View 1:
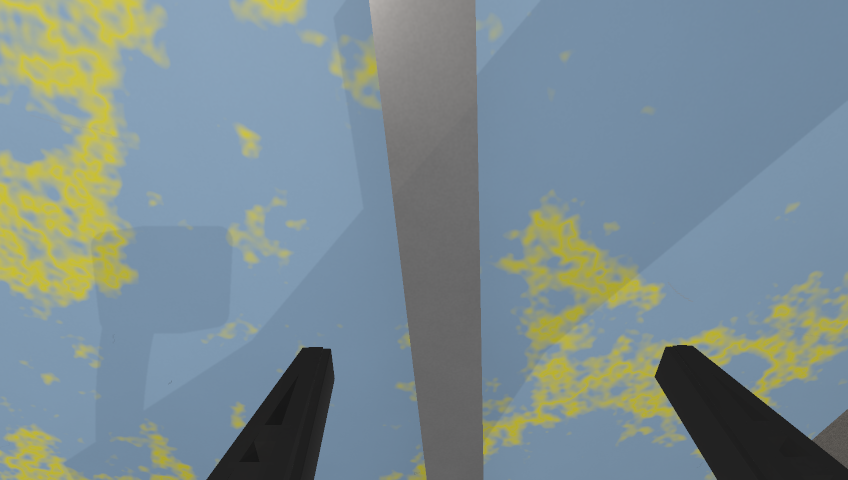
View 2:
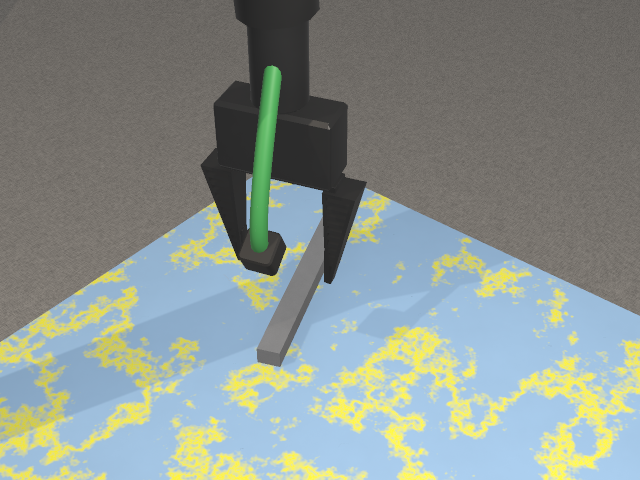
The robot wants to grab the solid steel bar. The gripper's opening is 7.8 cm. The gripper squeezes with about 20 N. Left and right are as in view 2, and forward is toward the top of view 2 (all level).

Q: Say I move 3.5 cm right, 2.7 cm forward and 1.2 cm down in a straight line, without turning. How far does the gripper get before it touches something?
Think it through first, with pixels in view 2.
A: Path of the gripper's tip: (285, 268) to (324, 259)
Height above the table: 3.7 cm to 2.5 cm
Nothing is in the way.
Answer: All the way
